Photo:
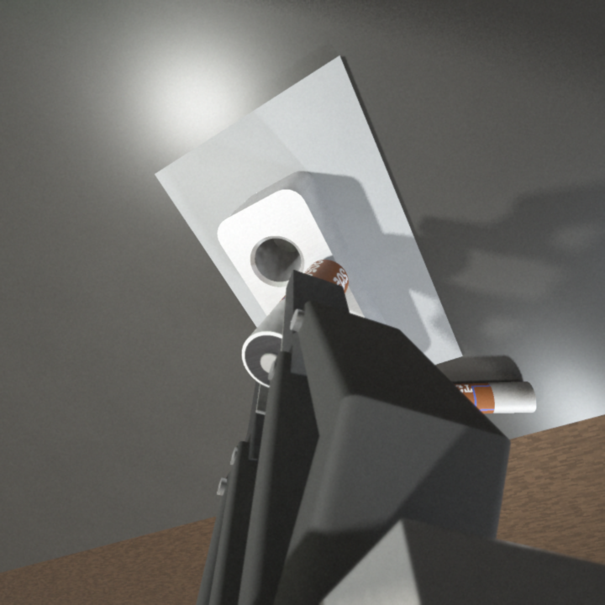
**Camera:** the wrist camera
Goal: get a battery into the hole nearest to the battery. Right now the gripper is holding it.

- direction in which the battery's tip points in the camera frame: [0.29, -0.41, 0.86]
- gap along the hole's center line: 9 mm
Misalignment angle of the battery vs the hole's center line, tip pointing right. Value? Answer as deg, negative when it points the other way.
+10
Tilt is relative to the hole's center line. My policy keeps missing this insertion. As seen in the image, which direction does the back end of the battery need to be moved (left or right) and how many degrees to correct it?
Right, 10 degrees
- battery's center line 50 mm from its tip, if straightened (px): (317, 341)
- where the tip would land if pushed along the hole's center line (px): (328, 272)
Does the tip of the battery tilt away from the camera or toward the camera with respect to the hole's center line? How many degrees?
away, 1°
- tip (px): (326, 280)
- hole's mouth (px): (277, 262)
